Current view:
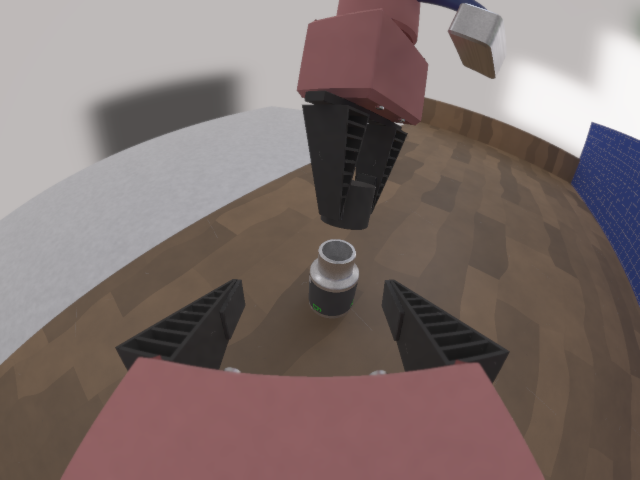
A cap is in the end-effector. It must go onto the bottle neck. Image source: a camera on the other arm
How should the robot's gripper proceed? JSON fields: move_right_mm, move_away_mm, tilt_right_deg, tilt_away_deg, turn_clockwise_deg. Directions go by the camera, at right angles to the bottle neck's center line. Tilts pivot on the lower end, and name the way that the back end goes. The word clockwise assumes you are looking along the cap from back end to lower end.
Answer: {"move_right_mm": -2.2, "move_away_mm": 2.2, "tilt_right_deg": -3, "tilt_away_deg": -19, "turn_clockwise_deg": 0}
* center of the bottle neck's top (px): [337, 250]
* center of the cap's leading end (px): [344, 221]
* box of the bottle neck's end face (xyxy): [319, 239, 355, 263]
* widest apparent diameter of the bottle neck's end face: 36 px
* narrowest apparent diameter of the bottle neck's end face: 23 px
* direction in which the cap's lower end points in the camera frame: [-0.14, 0.93, 0.34]
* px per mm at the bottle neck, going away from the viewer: 0.8
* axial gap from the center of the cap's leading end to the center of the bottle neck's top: 29.3 mm
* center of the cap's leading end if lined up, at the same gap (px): [341, 219]
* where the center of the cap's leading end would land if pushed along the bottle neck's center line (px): [340, 252]
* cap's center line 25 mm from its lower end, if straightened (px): [348, 191]
